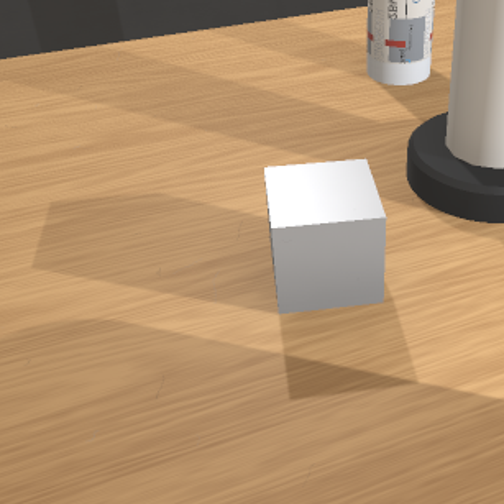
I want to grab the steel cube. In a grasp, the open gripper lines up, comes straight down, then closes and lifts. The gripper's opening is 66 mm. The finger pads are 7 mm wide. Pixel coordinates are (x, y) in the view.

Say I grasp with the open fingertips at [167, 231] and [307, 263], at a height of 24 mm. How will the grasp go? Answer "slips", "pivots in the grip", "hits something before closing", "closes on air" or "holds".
hits something before closing
